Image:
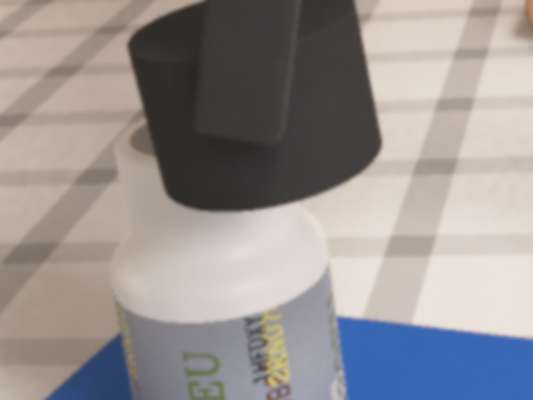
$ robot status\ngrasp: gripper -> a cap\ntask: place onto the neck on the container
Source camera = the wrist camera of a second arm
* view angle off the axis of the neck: 70 deg
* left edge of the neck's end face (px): [117, 142]
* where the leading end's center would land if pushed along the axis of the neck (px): [275, 177]
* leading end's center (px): [273, 163]

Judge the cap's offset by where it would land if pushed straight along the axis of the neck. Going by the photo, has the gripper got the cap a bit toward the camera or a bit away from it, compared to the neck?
A bit toward the camera, 25.8 mm.
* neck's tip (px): [200, 130]
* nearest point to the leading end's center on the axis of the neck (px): [197, 116]
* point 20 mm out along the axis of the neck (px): [182, 17]
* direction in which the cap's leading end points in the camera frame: [0.17, 0.92, 0.36]
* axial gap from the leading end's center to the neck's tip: 0.0025 m

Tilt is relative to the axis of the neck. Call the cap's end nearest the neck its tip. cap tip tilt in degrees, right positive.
5
